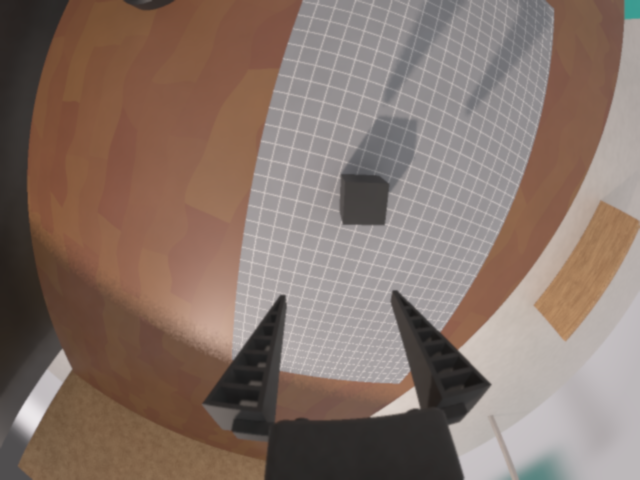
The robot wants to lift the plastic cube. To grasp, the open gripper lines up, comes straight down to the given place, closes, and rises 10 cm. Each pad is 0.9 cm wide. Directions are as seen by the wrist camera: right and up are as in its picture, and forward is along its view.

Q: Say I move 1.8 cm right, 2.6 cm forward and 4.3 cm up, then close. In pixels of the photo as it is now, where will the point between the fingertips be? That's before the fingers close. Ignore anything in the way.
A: [363, 227]

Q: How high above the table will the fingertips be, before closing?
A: 3.5 cm

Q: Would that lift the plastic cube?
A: No.

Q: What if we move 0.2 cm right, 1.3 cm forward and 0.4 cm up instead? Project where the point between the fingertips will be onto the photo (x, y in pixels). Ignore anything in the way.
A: [340, 287]

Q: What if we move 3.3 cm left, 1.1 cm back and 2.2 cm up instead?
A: [279, 264]
